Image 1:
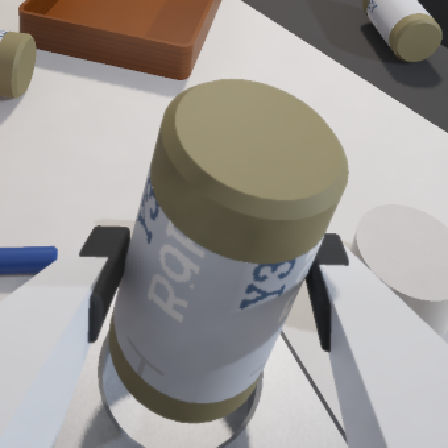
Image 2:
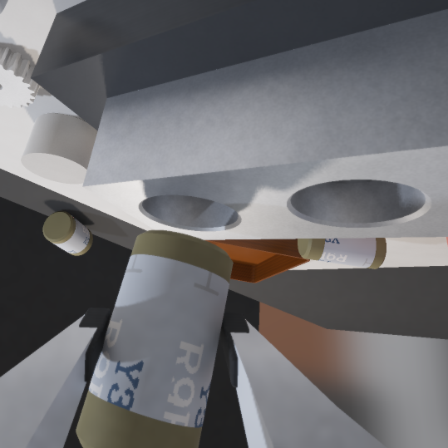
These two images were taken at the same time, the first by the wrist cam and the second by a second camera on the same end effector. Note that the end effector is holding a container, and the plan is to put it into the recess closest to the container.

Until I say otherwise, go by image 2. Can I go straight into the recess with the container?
Not yet. Swing the container's rear end 6.8° right, pivoting on its leading end. Move the container 2.5 mm away from the camera. Then slide it straight in.
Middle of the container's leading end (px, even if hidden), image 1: [185, 341]
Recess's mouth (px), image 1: [181, 363]
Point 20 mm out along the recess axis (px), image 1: [190, 305]
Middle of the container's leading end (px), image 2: [185, 246]
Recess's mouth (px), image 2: [189, 215]
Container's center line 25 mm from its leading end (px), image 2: [165, 323]
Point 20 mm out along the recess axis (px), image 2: [181, 271]
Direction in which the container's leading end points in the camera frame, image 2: [0.26, -0.85, 0.45]
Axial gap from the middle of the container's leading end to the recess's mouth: 11.9 mm
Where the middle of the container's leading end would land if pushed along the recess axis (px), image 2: [189, 212]
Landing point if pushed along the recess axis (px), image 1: [180, 375]
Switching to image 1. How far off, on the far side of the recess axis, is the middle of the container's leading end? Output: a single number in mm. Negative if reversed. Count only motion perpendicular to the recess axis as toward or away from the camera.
-2.5
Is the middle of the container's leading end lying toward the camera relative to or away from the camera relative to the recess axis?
Toward
